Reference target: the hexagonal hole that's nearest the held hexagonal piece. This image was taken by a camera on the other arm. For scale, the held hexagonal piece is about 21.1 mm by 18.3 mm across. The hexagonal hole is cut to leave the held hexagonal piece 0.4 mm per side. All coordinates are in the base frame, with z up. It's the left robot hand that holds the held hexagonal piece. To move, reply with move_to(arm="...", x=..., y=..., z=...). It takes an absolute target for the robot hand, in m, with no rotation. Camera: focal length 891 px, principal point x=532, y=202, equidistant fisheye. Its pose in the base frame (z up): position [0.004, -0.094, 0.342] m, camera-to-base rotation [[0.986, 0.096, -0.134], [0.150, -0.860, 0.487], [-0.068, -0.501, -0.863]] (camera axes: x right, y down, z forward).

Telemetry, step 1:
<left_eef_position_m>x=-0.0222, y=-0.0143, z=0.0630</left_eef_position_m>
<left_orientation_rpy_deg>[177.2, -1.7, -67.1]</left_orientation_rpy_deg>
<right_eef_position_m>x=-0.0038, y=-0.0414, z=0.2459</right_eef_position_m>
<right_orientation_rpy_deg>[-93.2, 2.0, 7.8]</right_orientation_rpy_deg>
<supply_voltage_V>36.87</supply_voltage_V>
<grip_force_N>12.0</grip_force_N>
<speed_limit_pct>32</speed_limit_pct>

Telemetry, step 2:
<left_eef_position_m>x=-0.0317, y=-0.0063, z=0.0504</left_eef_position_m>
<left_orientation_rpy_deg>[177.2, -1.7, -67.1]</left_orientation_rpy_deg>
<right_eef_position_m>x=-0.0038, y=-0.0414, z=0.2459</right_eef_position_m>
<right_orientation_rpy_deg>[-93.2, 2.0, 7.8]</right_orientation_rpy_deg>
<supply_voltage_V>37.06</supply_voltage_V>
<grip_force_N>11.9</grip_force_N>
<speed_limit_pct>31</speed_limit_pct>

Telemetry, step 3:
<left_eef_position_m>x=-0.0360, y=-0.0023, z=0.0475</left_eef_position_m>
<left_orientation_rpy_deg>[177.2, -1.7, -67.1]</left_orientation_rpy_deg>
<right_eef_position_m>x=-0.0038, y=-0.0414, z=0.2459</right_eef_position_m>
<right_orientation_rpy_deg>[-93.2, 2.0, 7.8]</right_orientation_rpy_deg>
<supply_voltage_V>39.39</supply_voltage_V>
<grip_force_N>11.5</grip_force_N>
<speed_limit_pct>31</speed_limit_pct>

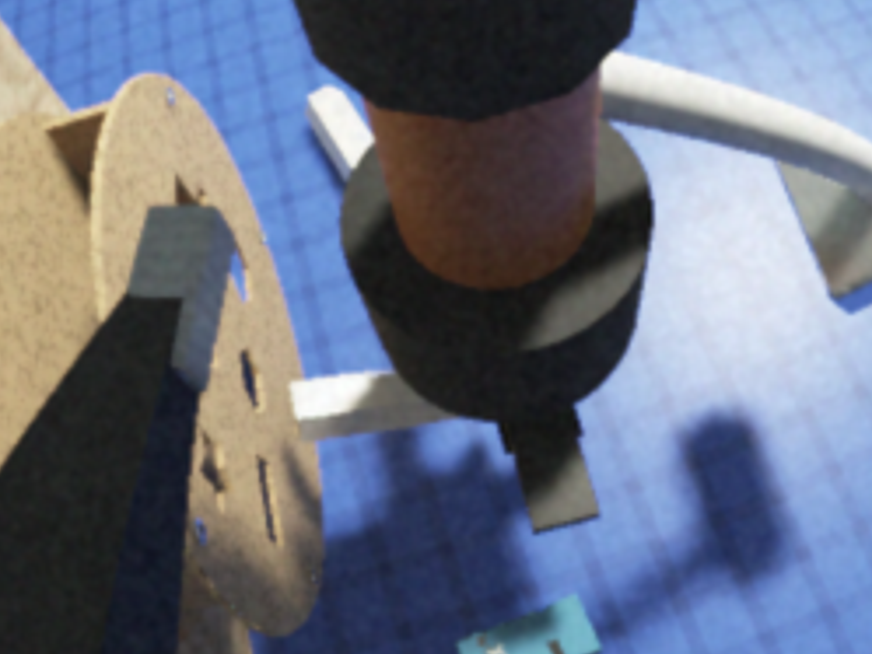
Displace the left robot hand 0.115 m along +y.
move_to(arm="left", x=-0.0360, y=0.1127, z=0.0475)
